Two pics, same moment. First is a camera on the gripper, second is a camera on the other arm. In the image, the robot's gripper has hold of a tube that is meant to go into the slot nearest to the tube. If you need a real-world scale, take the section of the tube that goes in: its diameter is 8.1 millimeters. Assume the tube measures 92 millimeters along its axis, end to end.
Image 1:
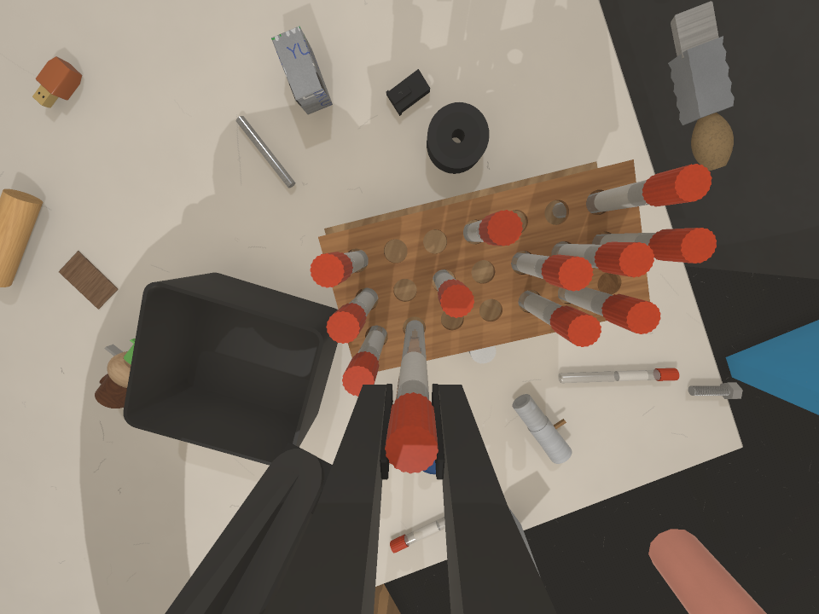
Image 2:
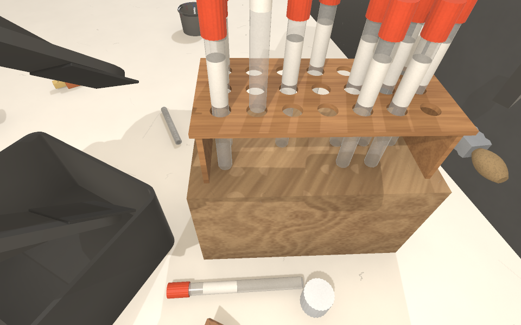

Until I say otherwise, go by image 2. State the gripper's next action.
It's lined up and straight, so push it straight in.
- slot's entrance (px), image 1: (414, 327)
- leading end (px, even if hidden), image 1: (414, 328)
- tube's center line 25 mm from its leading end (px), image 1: (414, 344)
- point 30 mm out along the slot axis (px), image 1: (413, 347)
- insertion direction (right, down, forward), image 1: [0.01, -0.18, 0.98]
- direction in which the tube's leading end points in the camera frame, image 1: [0.01, -0.19, 0.98]
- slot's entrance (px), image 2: (256, 110)
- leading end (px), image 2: (257, 108)
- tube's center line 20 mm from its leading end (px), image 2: (258, 71)
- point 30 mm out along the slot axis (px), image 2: (258, 52)
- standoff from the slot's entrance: 1.2 mm
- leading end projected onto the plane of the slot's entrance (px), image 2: (257, 110)
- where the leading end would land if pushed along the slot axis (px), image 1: (414, 327)
